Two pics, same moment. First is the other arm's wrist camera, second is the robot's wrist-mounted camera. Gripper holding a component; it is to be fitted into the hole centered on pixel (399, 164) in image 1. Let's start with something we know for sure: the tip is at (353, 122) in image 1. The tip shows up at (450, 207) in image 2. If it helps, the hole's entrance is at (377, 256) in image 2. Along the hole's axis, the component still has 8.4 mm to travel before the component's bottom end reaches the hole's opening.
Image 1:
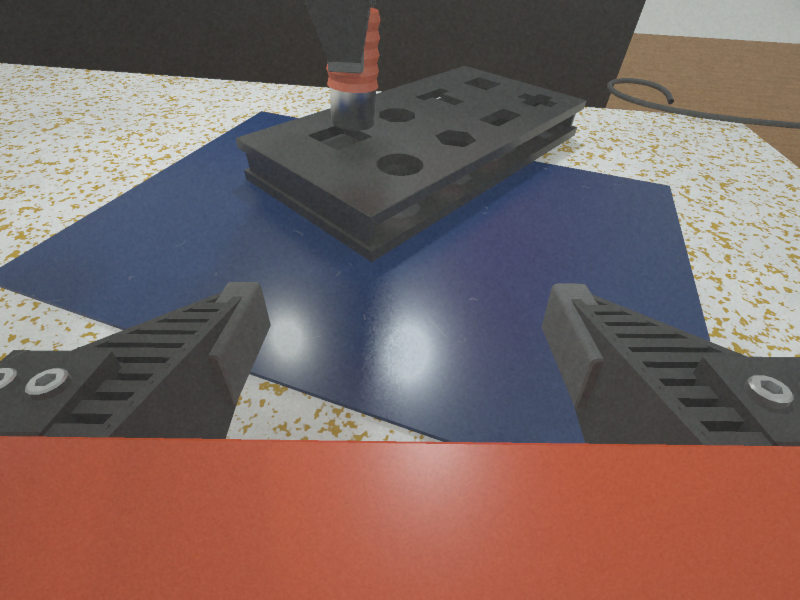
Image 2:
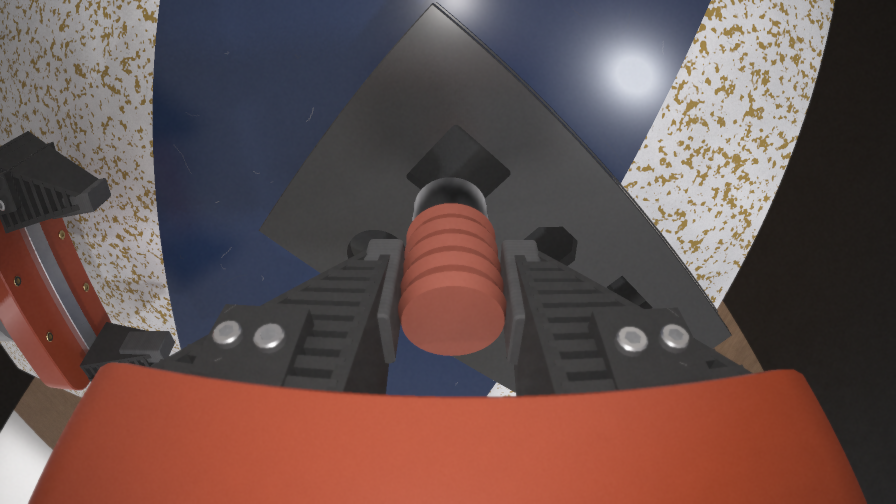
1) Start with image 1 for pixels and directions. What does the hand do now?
Swing the component's tail end 2.4° to the left and 2.1° toward the viewer, pivoting on its tip. Shift the component 24 mm to the right and 30 mm toward the viewer. Then push it straight in.
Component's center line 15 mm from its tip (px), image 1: (353, 92)
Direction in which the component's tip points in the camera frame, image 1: [-0.07, 0.74, 0.67]
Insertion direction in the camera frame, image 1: [-0.03, 0.71, 0.70]
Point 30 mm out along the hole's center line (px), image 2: (362, 310)
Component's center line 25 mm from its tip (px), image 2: (451, 255)
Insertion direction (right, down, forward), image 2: [0.03, -0.58, 0.82]
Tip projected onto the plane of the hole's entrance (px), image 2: (450, 195)
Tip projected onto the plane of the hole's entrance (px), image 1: (353, 138)

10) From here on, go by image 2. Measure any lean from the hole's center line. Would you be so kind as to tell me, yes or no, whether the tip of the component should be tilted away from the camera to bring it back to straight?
Yes

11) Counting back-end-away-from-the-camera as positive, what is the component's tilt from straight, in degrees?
1.7 degrees

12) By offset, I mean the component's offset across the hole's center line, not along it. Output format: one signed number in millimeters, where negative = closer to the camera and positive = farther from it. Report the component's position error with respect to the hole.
-31

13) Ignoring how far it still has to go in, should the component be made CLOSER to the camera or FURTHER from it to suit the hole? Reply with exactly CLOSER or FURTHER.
FURTHER
